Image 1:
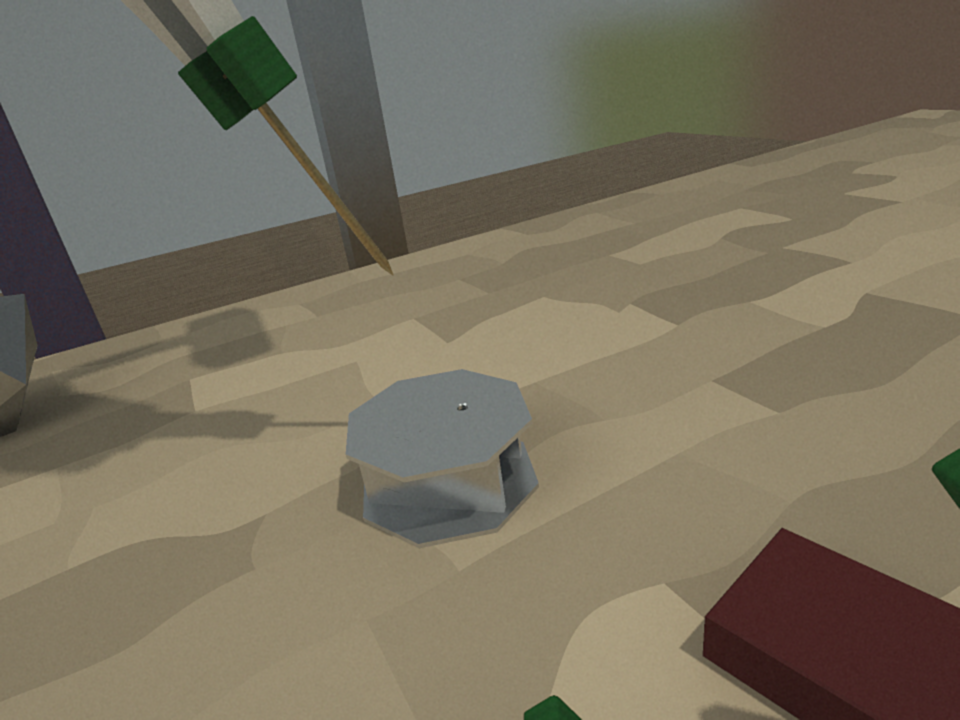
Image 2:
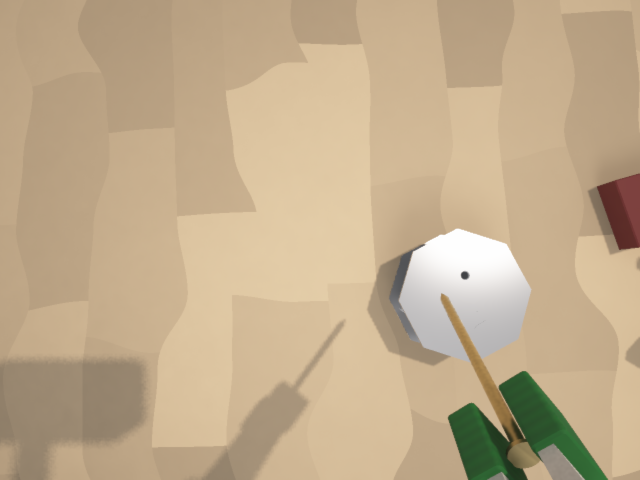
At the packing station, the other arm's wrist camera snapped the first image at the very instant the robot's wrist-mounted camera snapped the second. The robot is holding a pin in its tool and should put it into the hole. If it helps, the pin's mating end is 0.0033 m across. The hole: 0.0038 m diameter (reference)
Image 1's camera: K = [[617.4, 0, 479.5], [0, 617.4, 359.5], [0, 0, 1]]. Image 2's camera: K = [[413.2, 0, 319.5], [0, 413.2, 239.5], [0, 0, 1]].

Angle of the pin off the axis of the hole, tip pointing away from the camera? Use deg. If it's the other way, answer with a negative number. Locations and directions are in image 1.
4.3
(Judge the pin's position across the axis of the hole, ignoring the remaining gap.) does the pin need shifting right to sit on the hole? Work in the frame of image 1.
yes
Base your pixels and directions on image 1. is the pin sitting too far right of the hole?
no
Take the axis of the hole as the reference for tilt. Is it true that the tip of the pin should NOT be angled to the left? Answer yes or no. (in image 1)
no
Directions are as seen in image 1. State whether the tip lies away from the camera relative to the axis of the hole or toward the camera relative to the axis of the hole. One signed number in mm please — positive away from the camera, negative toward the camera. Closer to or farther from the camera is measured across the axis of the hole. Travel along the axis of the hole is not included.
22.1
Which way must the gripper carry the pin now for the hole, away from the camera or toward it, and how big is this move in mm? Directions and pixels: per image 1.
Toward the camera, 22.1 mm.
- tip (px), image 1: [393, 275]
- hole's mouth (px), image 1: [462, 406]
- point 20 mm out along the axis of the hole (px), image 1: [453, 356]
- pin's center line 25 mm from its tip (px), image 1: [347, 216]
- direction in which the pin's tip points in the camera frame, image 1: [0.52, 0.69, 0.50]
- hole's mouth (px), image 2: [465, 275]
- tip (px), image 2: [441, 293]
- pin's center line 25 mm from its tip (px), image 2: [459, 327]
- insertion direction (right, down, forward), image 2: [-0.02, 0.10, 0.99]
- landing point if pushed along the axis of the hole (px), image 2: [414, 291]
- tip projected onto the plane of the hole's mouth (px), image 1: [415, 385]
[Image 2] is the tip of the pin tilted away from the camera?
yes
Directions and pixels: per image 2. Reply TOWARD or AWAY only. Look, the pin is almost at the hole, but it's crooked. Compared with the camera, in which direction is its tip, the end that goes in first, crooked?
AWAY
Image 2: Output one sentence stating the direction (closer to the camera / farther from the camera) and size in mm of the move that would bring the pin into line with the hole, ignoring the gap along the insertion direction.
Move it 25.7 mm farther from the camera.
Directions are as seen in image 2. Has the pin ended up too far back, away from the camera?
No
